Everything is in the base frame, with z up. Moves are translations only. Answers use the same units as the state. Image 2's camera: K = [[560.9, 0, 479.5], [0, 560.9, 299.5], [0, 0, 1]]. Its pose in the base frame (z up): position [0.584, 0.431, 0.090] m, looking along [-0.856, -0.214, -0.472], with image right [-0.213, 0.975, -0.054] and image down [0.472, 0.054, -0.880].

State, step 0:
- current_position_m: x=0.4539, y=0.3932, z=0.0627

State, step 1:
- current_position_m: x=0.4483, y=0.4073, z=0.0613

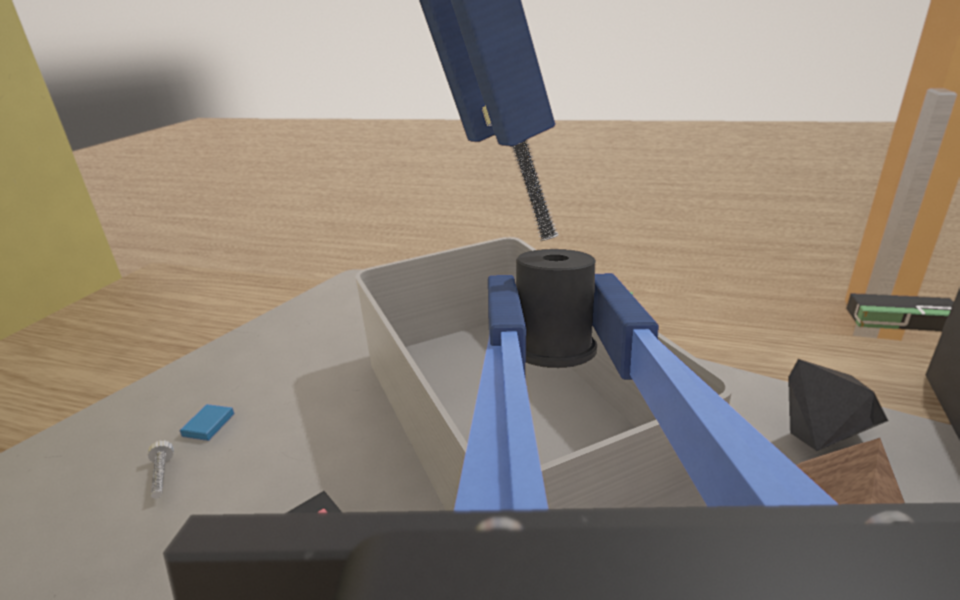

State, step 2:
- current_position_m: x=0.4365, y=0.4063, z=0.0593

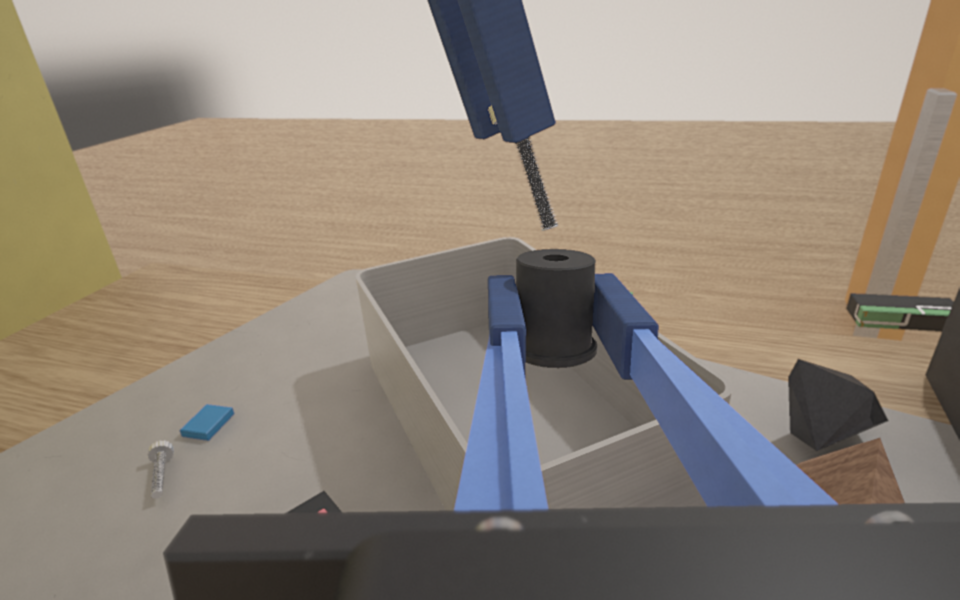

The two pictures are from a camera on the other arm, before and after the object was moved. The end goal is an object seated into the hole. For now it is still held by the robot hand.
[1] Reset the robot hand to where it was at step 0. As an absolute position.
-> x=0.4539, y=0.3932, z=0.0627
